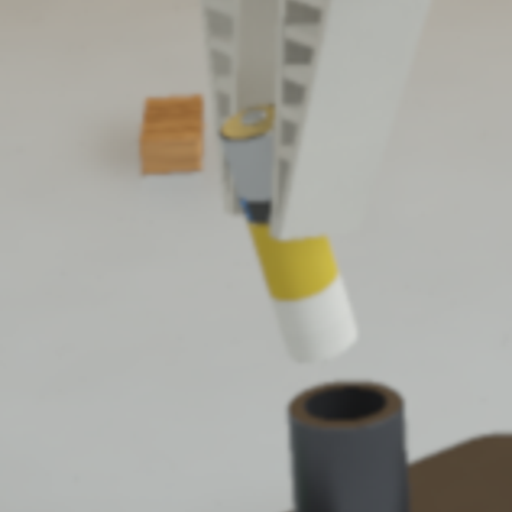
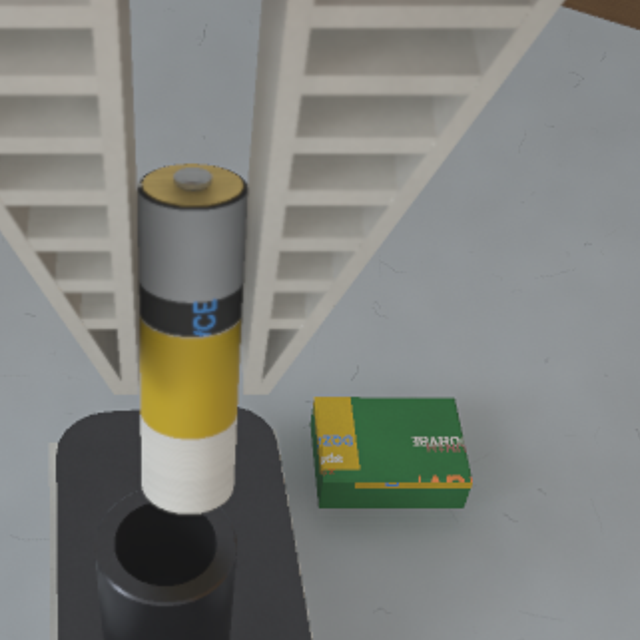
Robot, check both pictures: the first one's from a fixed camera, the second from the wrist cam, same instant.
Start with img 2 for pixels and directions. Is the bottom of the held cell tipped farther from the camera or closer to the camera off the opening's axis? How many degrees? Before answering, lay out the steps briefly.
If it were straight, the held cell would be seen about 37° from end-on
It's seen about 51° from end-on
Its upper end leans 51 - 37 = 14° farther from the camera, so its bottom points closer to the camera
=> Closer, 14°
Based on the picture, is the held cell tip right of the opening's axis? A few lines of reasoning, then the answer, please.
Bottom at x=187, y=485, opening at x=165, y=542
Gap along the axis ≈ 12.1 mm
Pushed straight in, it lands at x=187, y=529
Its miss has a component of 21.4 px right
Scale that way ≈ 6.11 px/mm
Offset = 21.4 / 6.11 = 3.5 mm
=> Yes
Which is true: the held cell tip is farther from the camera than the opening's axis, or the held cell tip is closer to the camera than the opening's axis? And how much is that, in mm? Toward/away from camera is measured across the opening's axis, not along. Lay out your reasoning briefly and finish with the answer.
Img 2: bottom at x=187, y=485, opening at x=165, y=542
Img 1: bottom at x=322, y=343, opening at x=345, y=403
Let g be the gap along the axis, d the offset away from img 2's camera, and s the offset to the right in img 2
s ≈ 3.5 mm
In img 2 it looks 8.7 mm out along the axis: 0.56 g + 0.83 d - 0.01 s = 8.7
In img 1 it looks 11.8 mm out along the axis: 0.91 g - 0.21 d + 0.35 s = 11.8
Solving: g = 12.2 mm, d = 2.3 mm
=> Farther, 2.3 mm
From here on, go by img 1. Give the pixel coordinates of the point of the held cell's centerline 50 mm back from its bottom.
x=254, y=121
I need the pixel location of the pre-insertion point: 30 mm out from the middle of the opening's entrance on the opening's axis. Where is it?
x=337, y=260
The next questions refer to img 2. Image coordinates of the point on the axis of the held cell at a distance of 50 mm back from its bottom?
x=192, y=183
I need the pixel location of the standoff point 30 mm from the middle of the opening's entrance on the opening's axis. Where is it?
x=164, y=423
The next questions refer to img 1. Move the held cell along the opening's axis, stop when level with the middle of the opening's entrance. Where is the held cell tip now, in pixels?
x=325, y=401
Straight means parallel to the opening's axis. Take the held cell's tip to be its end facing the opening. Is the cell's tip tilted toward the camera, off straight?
No.
